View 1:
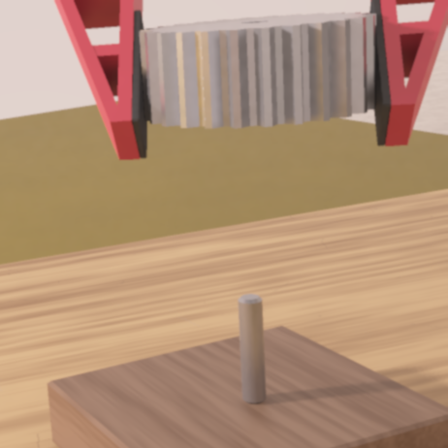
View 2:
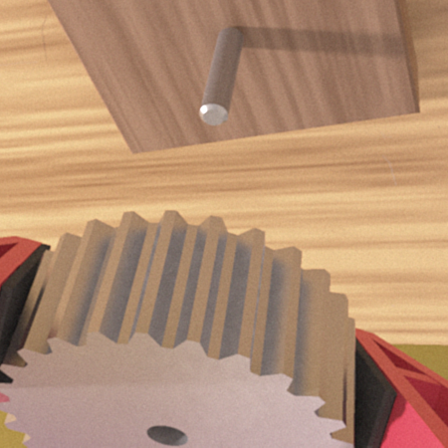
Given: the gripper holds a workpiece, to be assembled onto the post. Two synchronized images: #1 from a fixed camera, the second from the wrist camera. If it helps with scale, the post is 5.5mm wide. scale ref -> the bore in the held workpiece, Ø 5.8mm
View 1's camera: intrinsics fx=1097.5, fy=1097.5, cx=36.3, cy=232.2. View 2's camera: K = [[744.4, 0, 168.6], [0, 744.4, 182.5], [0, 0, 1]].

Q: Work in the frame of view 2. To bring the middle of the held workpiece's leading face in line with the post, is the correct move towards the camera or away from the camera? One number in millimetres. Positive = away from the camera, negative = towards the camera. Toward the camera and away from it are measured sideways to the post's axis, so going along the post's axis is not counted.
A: -2.3
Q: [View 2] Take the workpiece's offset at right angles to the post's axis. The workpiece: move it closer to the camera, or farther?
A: Closer
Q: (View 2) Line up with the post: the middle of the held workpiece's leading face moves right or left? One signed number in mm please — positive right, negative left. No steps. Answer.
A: -3.3
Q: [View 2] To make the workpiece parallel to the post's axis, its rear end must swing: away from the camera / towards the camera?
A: away
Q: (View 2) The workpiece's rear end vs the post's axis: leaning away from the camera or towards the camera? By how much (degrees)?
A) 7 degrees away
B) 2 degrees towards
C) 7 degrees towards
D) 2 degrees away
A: B
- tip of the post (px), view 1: (249,296)
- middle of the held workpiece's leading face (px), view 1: (258,111)
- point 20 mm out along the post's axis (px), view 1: (246,212)
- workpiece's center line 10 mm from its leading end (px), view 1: (256,65)
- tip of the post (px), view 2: (213,117)
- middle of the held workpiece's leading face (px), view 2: (190,319)
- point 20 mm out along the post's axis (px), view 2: (195,195)
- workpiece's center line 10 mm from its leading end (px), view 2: (178,377)
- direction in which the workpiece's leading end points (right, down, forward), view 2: [0.18, -0.71, 0.69]
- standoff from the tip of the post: 43.1 mm
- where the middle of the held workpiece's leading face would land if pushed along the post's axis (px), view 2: (228,129)
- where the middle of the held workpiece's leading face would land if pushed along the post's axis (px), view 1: (265,299)
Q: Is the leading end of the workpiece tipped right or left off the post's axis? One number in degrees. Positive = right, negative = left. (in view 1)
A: 0
